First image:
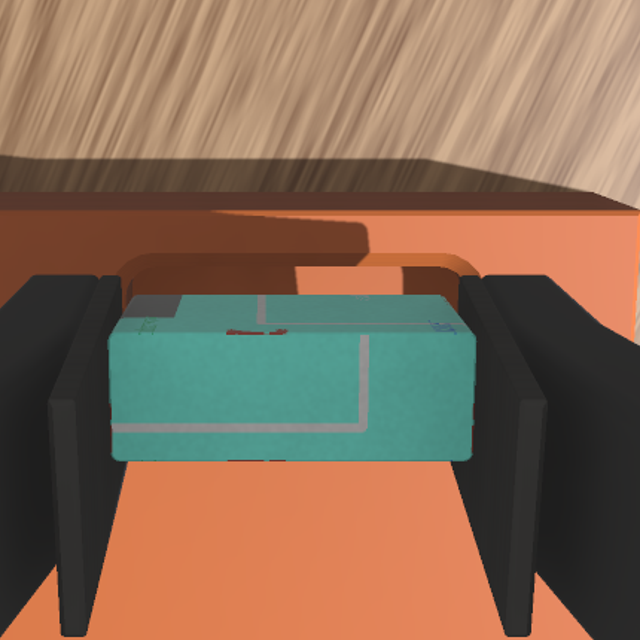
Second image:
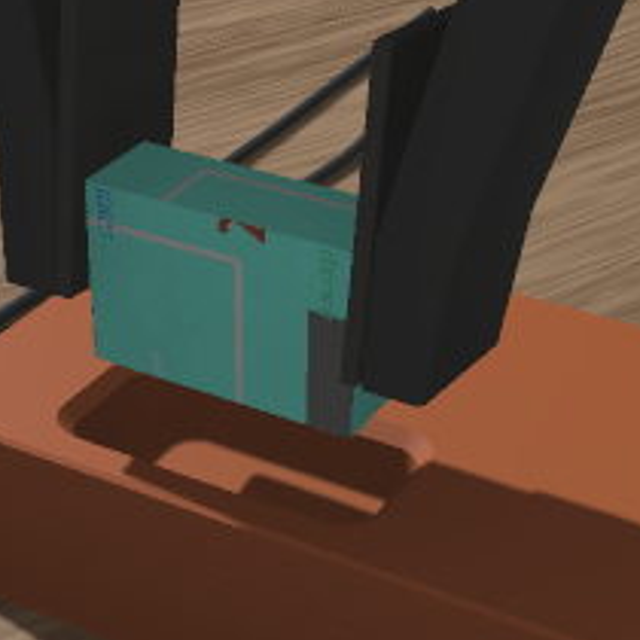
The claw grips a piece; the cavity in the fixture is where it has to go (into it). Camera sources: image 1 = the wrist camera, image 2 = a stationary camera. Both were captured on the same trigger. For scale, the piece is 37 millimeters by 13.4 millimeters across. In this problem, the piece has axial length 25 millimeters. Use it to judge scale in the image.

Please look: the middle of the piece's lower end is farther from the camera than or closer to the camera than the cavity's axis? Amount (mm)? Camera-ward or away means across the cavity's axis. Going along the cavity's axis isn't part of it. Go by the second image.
Closer, 2.0 mm

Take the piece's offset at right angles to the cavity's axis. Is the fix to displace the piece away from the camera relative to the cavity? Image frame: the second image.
Yes

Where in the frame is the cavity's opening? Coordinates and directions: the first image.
(297, 346)

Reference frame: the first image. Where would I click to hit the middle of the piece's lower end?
(288, 350)

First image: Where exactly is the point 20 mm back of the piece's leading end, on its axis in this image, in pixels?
(291, 387)

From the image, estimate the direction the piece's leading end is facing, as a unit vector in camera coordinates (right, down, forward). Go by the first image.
[0.00, -0.22, 0.98]

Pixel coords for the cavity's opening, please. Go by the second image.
(242, 432)

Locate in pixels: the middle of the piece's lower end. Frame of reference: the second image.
(244, 372)

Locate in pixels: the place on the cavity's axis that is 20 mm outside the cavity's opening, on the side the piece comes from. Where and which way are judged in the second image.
(242, 297)

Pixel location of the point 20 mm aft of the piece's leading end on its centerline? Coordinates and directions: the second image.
(244, 229)

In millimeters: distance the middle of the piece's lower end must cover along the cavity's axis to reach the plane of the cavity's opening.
10.4 mm

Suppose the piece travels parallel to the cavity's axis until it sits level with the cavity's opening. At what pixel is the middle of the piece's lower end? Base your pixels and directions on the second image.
(244, 441)

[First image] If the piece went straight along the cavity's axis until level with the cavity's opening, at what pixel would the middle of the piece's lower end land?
(287, 334)

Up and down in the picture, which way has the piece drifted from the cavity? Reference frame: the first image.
Up
